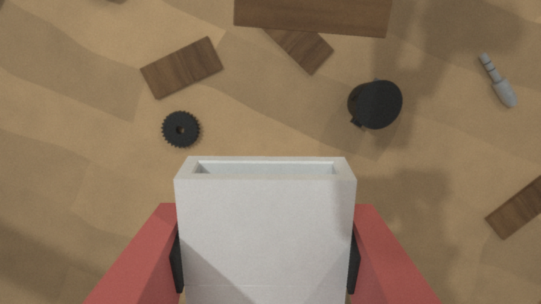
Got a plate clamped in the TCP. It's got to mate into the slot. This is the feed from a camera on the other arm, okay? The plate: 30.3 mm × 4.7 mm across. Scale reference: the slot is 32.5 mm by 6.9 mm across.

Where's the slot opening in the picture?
(265, 167)

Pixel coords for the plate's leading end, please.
(310, 32)

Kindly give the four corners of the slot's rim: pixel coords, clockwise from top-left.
(199, 161), (332, 161), (337, 173), (193, 172)

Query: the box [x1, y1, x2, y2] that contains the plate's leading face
[233, 25, 385, 38]

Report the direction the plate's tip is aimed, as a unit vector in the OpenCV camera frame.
[-0.08, 0.94, 0.34]

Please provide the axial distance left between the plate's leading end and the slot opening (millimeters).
30.1 mm

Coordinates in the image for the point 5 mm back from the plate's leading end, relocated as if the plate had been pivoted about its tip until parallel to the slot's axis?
(311, 4)

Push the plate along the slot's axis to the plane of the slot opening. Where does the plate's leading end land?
(304, 170)

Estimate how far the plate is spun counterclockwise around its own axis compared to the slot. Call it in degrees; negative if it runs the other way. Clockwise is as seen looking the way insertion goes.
11

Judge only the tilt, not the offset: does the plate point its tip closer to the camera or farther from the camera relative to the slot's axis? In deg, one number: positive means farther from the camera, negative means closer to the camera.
0

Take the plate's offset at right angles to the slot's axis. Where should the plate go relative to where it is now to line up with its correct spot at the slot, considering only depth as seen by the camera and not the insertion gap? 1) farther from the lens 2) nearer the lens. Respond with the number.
1

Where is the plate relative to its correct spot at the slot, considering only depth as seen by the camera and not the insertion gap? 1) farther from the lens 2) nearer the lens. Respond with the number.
2

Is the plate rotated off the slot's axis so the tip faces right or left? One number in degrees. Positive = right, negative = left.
-4
